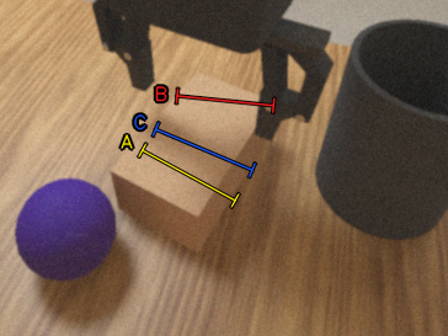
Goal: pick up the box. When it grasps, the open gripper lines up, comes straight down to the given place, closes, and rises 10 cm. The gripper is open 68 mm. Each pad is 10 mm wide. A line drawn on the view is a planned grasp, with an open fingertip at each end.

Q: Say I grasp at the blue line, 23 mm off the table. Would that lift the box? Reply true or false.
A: true
